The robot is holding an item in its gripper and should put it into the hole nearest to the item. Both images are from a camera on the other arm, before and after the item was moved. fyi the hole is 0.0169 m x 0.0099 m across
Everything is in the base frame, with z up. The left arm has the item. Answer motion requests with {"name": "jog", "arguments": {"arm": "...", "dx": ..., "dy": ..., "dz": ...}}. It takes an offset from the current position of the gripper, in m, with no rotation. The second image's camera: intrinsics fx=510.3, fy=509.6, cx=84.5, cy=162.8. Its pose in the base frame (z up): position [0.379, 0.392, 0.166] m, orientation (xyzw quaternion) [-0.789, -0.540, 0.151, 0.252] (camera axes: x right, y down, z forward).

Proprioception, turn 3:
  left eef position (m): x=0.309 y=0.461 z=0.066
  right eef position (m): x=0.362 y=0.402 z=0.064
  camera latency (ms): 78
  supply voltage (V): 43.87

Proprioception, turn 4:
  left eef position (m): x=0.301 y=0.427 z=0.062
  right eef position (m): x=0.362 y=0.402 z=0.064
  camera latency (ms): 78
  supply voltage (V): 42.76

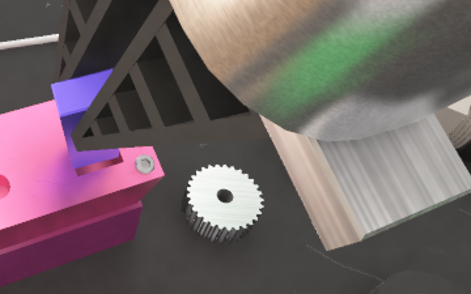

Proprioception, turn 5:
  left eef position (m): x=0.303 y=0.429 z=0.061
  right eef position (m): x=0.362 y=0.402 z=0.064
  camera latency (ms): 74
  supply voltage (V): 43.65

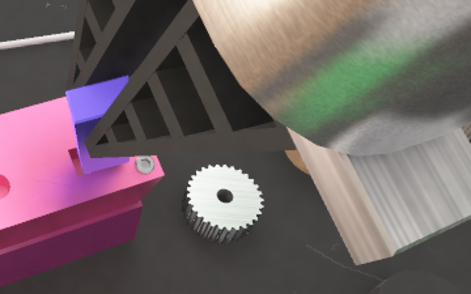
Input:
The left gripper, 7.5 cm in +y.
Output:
{"name": "jog", "arguments": {"arm": "left", "dx": 0.000, "dy": 0.075, "dz": 0.000}}
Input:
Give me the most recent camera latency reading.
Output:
74 ms
